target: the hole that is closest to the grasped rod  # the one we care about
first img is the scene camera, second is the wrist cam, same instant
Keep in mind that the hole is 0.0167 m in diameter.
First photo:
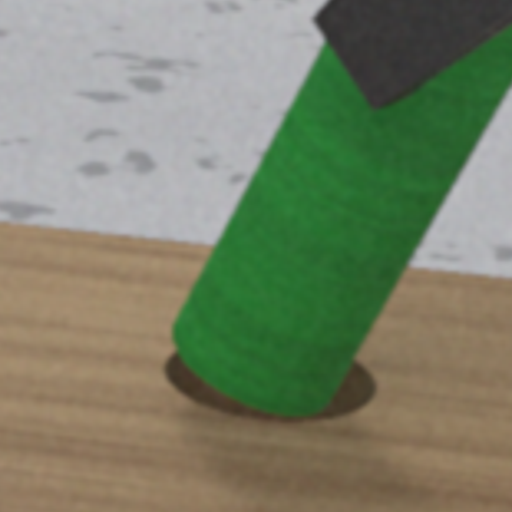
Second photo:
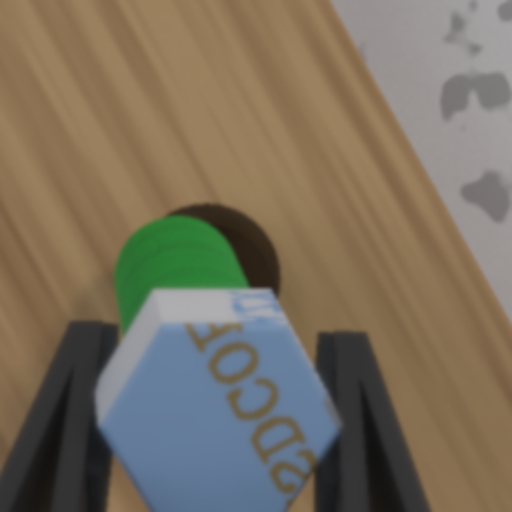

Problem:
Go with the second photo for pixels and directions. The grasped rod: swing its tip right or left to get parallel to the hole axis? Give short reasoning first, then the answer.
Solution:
Tip at (176, 277)
50 mm back along its center line: (220, 421)
If it were straight, that would be at (163, 217)
The difference has a component of 56.8 px right
At about 12.1 px/mm, that's 56.8 / 12.1 = 4.7 mm
Its top leans asin(4.7 / 50) = 5° that way, so its tip points left
Final answer: Right
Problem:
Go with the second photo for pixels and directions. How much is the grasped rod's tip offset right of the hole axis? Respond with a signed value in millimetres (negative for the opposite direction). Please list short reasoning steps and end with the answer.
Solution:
Tip at (176, 277), hole at (206, 278)
Gap along the axis ≈ 2.5 mm
Pushed straight in, it lands at (176, 279)
Its miss has a component of 29.7 px left
Scale that way ≈ 8.95 px/mm
Offset = 29.7 / 8.95 = 3.3 mm
Final answer: -3.3
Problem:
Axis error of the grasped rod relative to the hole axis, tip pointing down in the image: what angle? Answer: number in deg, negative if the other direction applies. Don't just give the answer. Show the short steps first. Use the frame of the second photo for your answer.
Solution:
Tip at (176, 277)
50 mm back along its center line: (220, 421)
If it were straight, that would be at (163, 217)
The difference has a component of 201.8 px down in the image
At about 12.11 px/mm, that's 201.8 / 12.11 = 16.7 mm
Its top leans asin(16.7 / 50) = 20° that way, so its tip points up in the image
Final answer: -20
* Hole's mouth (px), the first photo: (269, 377)
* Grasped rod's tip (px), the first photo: (251, 361)
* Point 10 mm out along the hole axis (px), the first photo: (283, 262)
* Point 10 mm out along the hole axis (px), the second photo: (205, 268)
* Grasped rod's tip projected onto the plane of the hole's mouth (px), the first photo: (247, 390)
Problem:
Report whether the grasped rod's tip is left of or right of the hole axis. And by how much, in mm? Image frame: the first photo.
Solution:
1.6 mm left
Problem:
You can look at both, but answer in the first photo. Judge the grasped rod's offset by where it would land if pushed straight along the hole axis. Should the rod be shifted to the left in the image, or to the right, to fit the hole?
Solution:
It should be shifted to the right.
